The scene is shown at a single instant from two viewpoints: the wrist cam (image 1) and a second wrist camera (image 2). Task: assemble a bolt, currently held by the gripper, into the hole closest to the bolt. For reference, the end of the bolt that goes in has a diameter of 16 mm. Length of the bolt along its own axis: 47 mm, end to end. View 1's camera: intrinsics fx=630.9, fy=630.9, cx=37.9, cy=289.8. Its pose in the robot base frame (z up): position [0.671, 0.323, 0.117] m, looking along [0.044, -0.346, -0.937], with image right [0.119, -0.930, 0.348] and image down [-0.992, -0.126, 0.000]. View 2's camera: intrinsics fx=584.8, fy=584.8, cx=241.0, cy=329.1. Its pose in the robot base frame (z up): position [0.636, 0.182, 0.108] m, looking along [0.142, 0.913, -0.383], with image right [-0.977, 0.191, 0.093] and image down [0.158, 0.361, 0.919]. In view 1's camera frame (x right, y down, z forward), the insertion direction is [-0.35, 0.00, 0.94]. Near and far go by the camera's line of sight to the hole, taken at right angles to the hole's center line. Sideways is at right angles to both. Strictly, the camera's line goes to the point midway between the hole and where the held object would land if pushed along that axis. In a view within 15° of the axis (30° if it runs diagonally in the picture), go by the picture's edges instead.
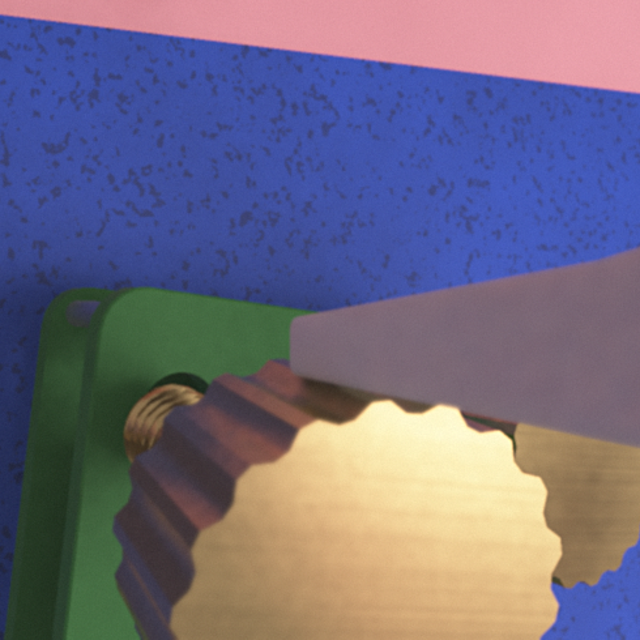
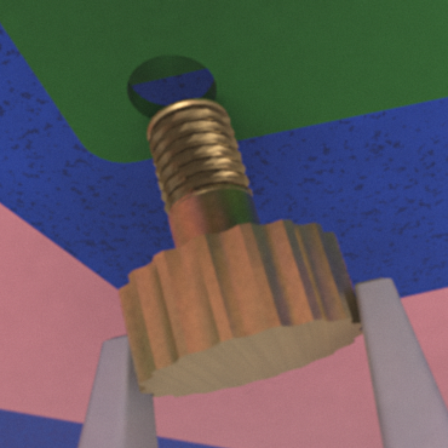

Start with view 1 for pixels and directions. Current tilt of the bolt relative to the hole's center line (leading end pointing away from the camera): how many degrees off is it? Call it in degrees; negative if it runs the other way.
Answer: 6
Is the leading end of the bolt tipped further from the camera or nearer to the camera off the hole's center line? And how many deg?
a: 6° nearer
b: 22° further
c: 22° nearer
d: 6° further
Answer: d
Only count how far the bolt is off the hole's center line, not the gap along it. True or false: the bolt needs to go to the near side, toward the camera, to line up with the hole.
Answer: False
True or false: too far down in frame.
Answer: True
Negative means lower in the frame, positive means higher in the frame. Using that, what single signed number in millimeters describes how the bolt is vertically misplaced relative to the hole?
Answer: -2.3 mm
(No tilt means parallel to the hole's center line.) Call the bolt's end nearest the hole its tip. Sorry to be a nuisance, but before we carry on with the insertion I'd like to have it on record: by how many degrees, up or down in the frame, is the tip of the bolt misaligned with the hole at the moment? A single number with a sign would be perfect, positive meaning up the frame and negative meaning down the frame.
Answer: +10°
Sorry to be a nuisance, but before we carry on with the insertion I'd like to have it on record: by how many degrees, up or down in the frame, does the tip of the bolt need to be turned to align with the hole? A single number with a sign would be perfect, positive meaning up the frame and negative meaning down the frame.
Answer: -10°
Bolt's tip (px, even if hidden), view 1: [168, 431]
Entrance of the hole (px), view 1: [180, 420]
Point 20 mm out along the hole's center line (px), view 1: [261, 448]
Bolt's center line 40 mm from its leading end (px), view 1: [328, 571]
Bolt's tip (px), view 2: [187, 124]
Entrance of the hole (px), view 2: [172, 91]
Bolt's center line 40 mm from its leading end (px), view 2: [242, 324]
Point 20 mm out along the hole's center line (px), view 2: [177, 182]
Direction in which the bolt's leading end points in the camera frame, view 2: [-0.26, -0.93, 0.26]
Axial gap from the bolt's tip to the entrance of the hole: 4.0 mm
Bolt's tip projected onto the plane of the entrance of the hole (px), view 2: [185, 108]
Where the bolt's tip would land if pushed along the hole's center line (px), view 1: [155, 426]
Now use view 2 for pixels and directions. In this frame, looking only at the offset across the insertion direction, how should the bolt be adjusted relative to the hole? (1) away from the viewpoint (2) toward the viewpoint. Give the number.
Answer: 2
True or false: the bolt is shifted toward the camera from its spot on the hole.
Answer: False
